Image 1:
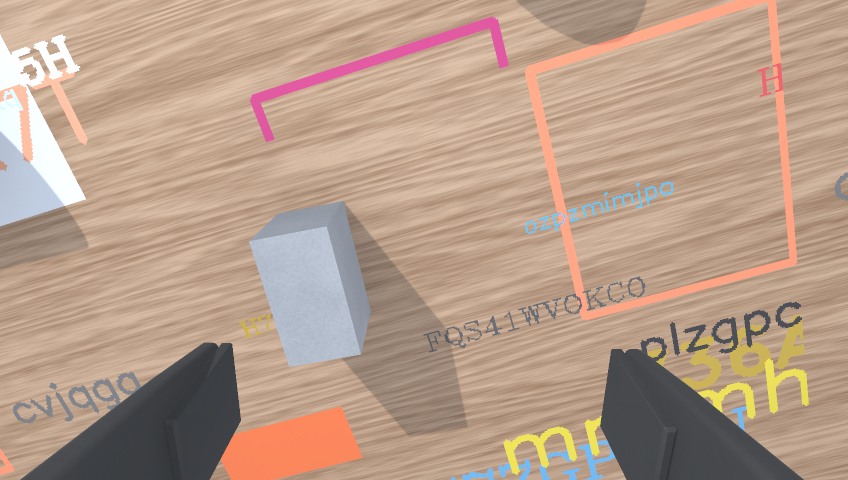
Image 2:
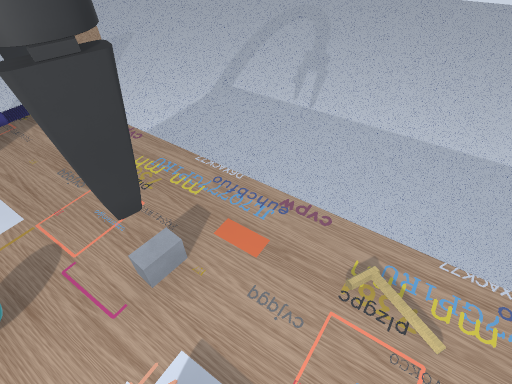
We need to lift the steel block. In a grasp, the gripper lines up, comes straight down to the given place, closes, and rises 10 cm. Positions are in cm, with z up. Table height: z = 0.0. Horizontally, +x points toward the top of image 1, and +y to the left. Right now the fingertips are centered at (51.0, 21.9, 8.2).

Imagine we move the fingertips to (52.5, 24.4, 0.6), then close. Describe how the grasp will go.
It's held firmly, and lifts cleanly.

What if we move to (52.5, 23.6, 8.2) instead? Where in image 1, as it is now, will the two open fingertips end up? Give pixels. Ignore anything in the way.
(133, 313) and (518, 318)

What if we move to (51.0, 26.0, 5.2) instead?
(113, 311) and (396, 315)
